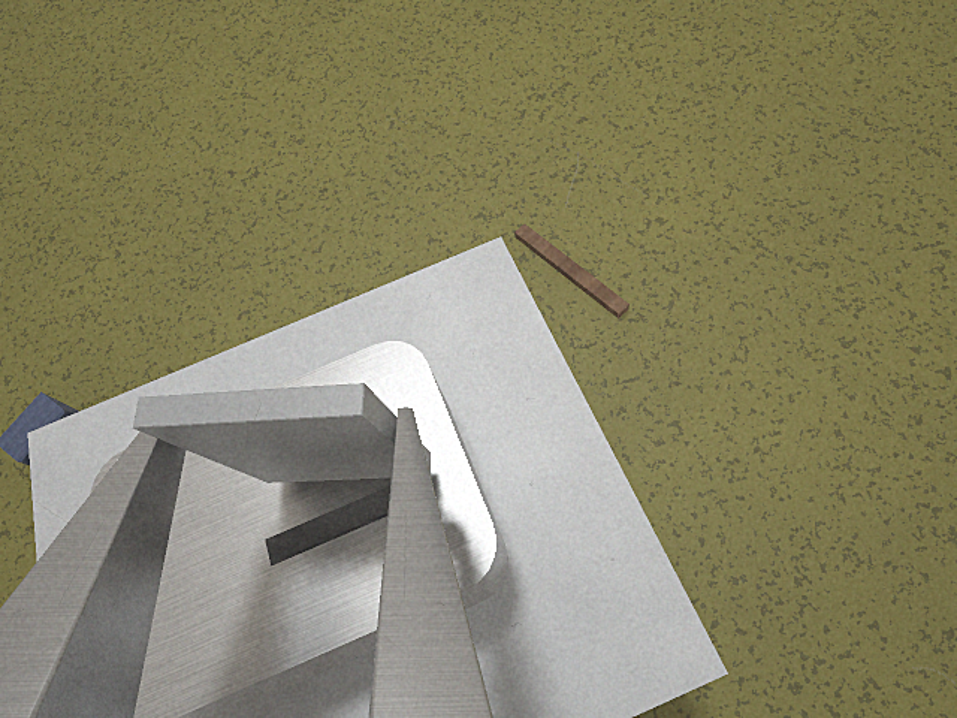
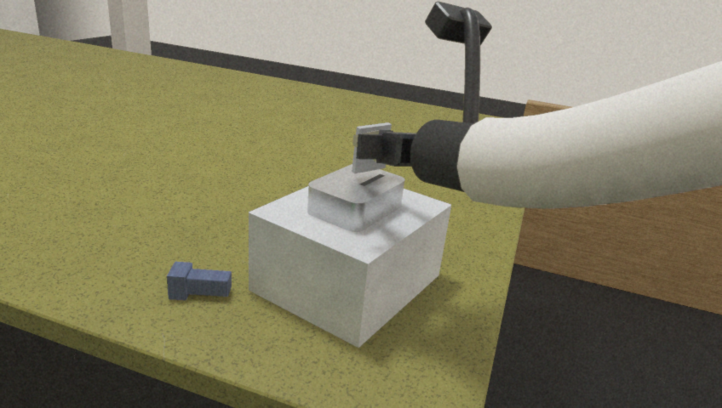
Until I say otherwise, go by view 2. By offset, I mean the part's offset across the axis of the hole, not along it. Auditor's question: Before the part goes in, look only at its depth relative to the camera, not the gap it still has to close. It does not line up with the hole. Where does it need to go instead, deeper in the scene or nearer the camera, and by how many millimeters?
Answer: Nearer the camera, 9.4 mm
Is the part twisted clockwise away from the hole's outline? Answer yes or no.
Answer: Yes
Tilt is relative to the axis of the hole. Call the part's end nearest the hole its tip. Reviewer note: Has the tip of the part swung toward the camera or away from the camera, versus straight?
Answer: The tip has swung 3° away from the camera.
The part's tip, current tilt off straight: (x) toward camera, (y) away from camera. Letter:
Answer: y
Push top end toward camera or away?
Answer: away
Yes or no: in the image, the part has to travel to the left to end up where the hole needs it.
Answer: No
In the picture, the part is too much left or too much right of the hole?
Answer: Too much left
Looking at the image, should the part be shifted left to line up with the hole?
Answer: No
